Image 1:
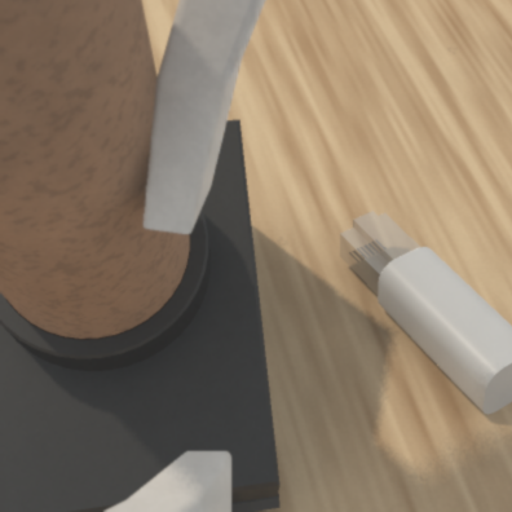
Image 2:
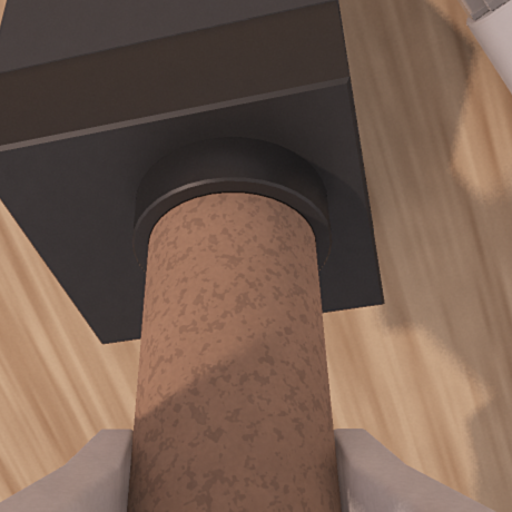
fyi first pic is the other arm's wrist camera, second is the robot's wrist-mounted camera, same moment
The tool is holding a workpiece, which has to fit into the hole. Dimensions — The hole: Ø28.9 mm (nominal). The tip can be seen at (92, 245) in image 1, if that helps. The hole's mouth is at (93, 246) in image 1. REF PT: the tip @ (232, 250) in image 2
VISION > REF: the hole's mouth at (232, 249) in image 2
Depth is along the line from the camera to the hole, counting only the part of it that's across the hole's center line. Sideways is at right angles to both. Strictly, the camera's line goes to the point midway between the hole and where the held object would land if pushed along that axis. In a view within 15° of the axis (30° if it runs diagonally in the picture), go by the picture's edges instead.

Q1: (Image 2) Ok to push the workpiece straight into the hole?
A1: Yes. It's lined up and straight, so guide it straight in.
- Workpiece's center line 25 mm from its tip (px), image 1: (63, 185)
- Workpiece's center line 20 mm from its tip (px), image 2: (232, 350)
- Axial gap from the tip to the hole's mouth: 0.2 mm
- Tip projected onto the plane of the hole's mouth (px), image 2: (232, 249)
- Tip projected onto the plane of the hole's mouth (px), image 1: (93, 246)
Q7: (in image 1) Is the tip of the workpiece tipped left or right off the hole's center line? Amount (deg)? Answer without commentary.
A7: 0°
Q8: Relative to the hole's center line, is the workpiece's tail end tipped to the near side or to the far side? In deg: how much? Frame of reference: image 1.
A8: 0°
